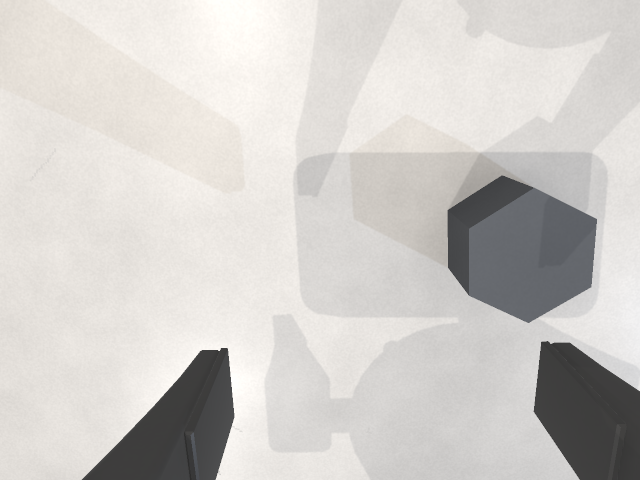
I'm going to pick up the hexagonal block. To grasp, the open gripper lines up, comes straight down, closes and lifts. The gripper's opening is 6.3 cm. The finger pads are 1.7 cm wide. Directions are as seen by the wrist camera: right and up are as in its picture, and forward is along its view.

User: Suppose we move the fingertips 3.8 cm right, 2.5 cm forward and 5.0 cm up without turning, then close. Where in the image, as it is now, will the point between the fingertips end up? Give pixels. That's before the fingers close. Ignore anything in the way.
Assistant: (515, 161)

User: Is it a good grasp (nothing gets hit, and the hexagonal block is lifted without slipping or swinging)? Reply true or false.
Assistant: false
